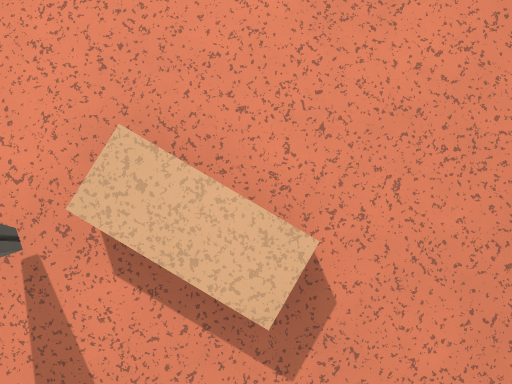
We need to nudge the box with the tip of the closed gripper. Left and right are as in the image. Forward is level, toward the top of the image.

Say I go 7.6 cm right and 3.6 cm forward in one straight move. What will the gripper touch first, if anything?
The box
